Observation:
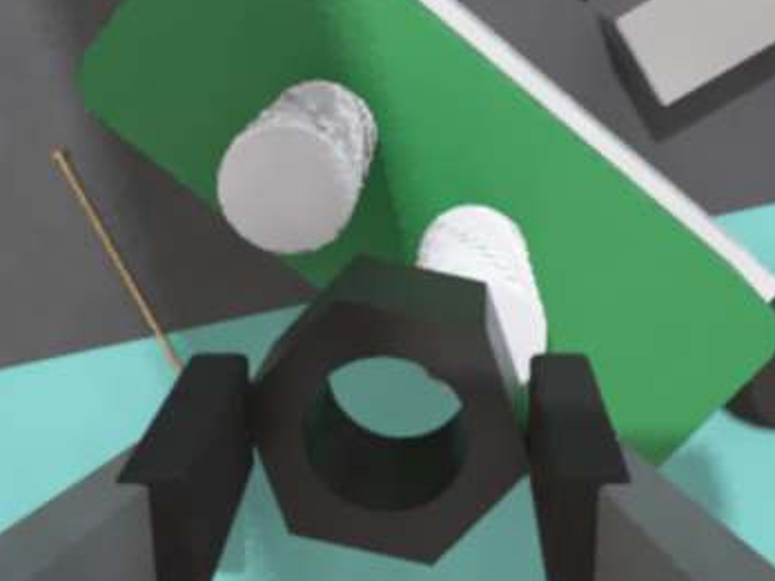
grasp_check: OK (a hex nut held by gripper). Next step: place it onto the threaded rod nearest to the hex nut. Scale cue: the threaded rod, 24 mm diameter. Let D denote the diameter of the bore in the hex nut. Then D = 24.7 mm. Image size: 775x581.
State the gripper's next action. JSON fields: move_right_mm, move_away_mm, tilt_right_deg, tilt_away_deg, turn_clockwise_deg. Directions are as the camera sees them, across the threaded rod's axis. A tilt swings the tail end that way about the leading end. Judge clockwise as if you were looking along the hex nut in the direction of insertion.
{"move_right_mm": 14.0, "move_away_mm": -4.2, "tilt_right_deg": 3, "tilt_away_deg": 3, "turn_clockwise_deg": 0}
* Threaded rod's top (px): [480, 341]
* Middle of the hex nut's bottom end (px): [399, 370]
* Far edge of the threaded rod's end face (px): [479, 397]
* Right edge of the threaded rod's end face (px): [542, 341]
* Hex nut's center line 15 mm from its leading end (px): [389, 416]
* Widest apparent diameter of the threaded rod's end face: 125 px
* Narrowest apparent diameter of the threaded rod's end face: 114 px
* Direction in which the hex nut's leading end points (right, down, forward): [0.05, -0.16, 0.99]
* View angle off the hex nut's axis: 27°
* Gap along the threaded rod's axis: 2.5 mm
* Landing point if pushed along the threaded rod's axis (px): [400, 363]
